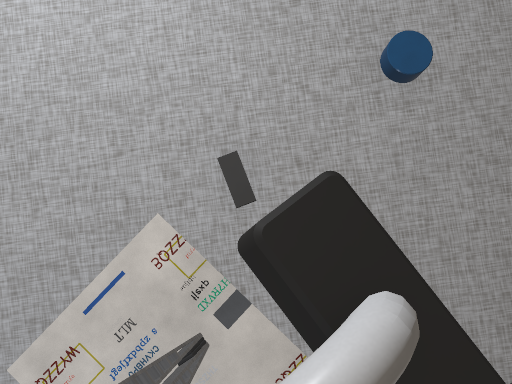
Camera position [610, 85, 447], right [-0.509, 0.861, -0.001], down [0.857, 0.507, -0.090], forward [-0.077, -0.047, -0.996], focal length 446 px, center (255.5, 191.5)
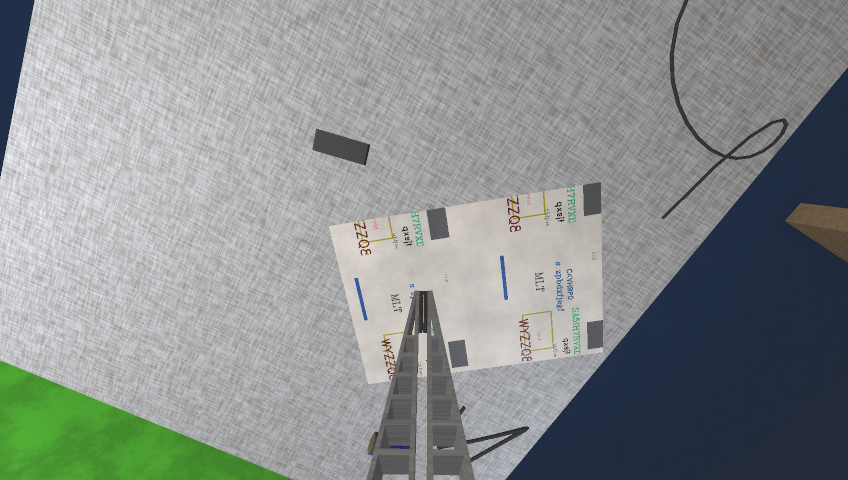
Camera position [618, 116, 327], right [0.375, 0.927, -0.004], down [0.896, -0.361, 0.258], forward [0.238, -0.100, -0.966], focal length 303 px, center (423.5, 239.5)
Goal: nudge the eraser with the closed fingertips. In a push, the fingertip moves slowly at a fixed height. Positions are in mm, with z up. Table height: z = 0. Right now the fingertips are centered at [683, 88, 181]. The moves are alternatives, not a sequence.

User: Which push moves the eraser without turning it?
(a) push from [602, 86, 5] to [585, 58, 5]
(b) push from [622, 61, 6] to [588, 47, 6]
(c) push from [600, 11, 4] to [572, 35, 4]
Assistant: (a)

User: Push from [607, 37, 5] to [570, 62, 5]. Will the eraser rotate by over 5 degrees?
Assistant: Yes.

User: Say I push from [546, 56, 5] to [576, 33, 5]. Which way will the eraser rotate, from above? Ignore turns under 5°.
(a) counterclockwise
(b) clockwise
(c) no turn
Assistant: a

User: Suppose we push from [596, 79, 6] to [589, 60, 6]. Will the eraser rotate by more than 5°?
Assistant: No.

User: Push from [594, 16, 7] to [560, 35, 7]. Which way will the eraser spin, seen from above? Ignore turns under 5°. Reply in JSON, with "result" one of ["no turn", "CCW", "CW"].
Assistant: {"result": "CW"}

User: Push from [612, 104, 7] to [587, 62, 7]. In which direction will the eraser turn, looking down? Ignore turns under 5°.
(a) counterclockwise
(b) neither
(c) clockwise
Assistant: b

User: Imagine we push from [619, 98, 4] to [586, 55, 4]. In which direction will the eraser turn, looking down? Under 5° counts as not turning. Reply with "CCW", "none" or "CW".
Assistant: none

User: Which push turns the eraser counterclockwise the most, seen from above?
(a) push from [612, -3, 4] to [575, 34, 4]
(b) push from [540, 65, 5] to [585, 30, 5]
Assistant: (b)
